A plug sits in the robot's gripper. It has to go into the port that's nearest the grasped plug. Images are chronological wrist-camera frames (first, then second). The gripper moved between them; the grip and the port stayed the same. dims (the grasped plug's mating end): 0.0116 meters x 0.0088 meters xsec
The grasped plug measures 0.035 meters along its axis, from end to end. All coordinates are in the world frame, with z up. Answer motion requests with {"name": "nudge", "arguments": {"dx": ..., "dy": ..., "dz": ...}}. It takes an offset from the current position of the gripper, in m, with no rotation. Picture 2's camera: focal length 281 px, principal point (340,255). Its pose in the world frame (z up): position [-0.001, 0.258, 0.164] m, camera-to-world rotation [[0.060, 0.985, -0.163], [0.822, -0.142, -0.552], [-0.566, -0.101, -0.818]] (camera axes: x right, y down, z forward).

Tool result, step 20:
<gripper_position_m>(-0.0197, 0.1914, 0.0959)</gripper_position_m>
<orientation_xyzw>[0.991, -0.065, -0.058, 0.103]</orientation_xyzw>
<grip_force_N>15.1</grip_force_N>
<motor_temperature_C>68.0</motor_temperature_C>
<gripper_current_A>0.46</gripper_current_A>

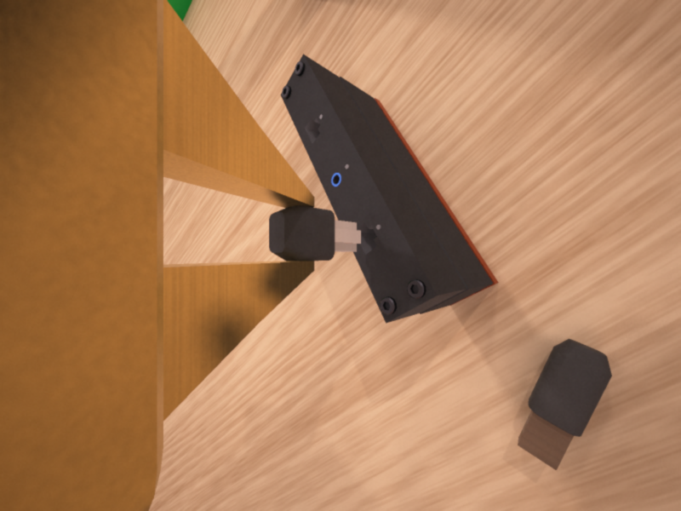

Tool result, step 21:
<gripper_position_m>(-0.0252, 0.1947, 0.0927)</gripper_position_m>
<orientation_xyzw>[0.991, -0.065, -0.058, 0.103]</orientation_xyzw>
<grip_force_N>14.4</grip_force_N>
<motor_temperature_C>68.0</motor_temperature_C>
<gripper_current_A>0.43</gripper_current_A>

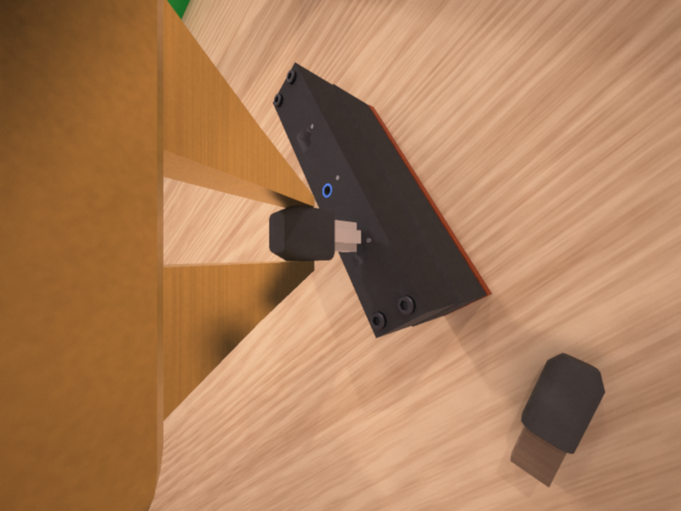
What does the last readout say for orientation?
[0.991, -0.065, -0.058, 0.103]

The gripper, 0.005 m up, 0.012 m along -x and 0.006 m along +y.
{"name": "nudge", "arguments": {"dx": -0.0120, "dy": 0.0060, "dz": 0.0050}}
